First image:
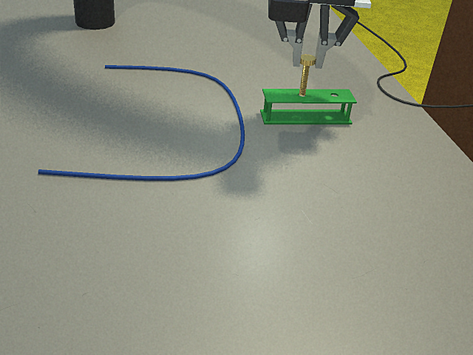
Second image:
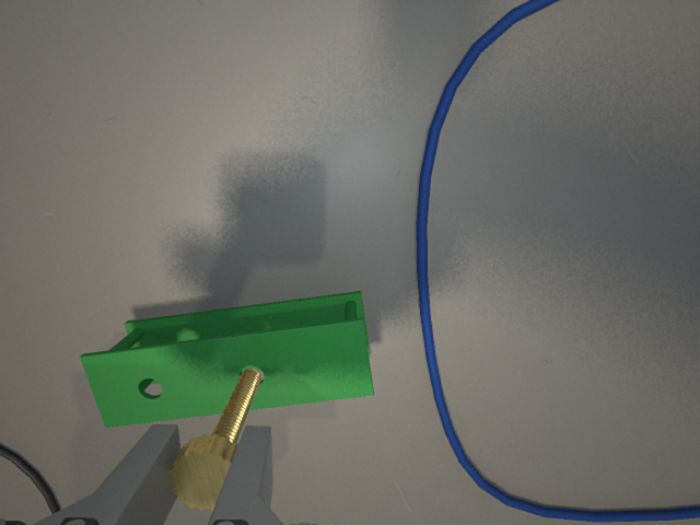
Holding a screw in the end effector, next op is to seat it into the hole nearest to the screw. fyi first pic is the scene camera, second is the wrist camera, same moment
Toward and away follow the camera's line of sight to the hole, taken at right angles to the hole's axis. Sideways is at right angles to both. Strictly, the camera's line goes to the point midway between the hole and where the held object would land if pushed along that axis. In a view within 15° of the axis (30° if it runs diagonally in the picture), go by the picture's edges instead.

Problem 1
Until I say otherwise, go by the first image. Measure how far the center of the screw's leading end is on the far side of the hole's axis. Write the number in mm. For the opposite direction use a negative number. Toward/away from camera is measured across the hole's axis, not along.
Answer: 0.2
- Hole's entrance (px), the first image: [302, 94]
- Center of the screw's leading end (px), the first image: [302, 94]
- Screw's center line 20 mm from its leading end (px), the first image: [304, 79]
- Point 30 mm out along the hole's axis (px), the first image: [305, 71]
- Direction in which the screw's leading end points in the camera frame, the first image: [-0.07, 0.80, 0.59]
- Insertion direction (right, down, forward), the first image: [-0.07, 0.80, 0.59]
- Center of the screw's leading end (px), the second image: [251, 376]
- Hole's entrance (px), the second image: [251, 376]
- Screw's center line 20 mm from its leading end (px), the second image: [236, 411]
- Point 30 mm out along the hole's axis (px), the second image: [226, 432]
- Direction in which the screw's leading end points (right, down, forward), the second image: [0.00, -0.25, 0.97]
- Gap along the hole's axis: 0.2 mm
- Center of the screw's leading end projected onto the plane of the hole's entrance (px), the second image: [251, 376]
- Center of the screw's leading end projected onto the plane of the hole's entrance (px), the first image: [302, 94]
